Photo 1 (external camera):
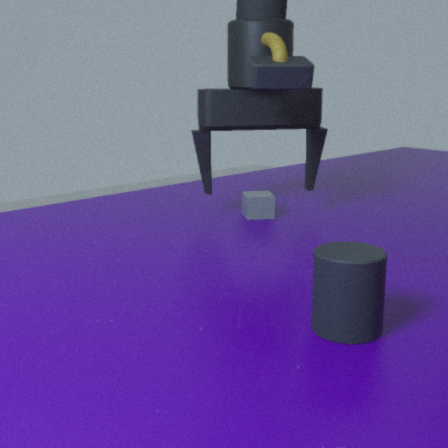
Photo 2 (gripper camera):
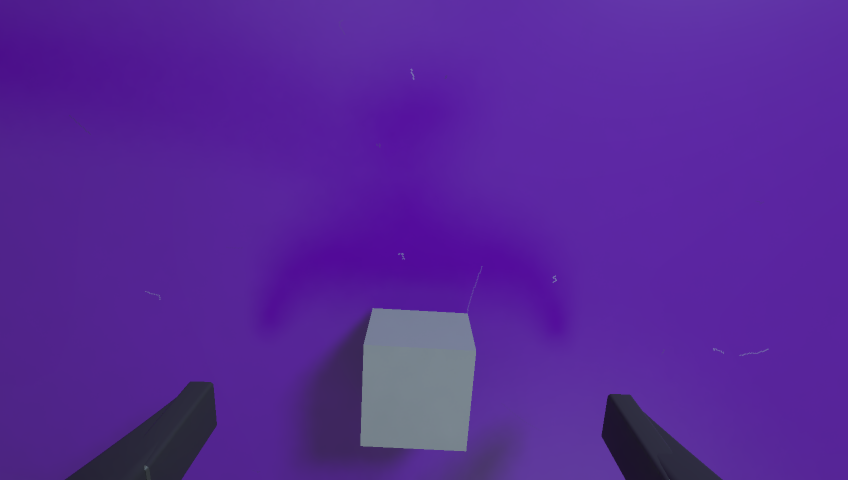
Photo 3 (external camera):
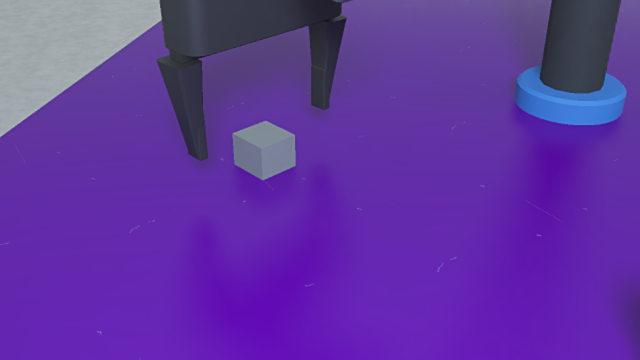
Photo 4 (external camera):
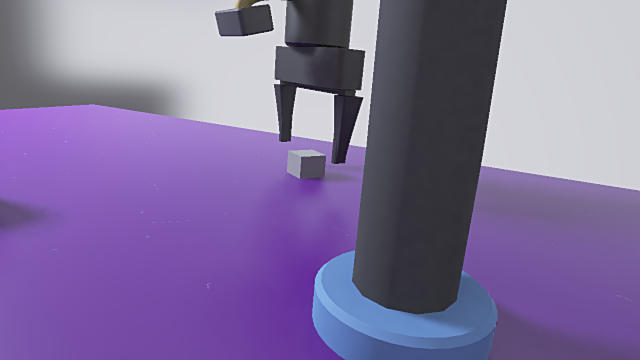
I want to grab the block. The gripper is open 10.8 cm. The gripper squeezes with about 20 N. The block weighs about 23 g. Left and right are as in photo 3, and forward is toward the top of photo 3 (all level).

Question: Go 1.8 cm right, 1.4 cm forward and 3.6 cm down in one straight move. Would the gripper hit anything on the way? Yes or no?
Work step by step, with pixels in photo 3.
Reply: Path of the gripper's tip: (263, 129) to (290, 164)
Height above the table: 2.8 cm to -0.8 cm
After 3.4 cm, a finger hits the table at (346, 134).
Answer: Yes
